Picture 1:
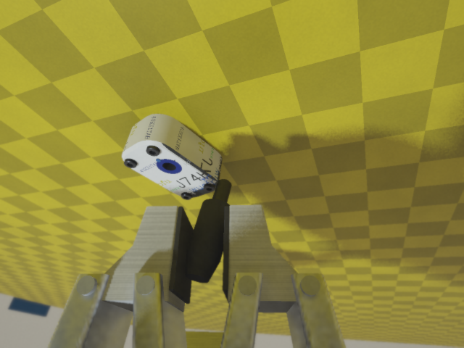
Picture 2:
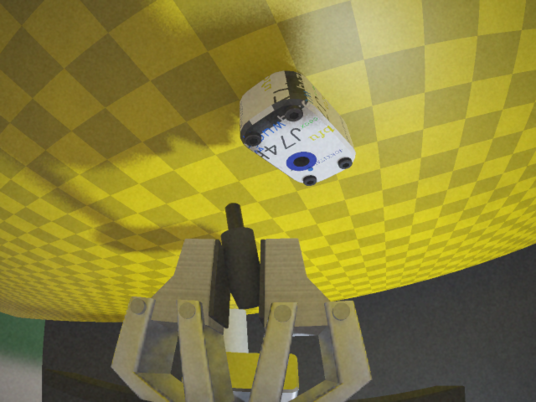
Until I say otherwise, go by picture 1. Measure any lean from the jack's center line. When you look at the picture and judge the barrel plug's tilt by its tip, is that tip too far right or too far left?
The tip is too far right.

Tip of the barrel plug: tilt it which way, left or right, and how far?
8° to the left

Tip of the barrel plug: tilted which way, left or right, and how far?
8° to the right

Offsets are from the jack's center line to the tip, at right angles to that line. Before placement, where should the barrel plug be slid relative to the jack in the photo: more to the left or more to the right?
It should be slid more to the left.

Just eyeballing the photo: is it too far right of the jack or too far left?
It's too far right.

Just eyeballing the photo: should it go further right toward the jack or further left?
It should go further left.

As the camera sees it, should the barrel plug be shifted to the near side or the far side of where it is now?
the far side
